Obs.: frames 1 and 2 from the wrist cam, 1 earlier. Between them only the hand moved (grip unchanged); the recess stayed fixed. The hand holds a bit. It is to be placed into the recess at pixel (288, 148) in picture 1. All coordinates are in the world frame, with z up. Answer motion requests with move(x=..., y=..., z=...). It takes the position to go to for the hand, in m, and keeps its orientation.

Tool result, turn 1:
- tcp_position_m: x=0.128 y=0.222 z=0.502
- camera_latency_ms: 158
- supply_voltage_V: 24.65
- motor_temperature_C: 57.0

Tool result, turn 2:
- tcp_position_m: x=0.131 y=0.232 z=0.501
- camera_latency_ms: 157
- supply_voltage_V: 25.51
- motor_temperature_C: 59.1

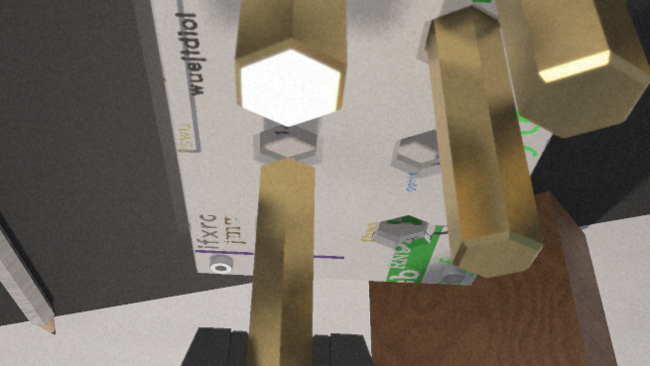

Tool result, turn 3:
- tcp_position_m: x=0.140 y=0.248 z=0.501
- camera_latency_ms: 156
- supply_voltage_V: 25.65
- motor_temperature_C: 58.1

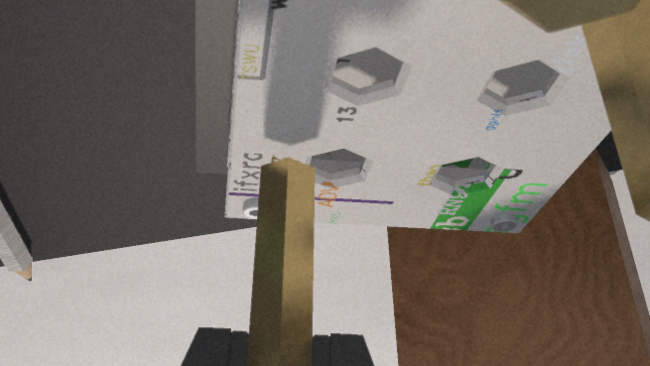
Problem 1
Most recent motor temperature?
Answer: 58.1 C
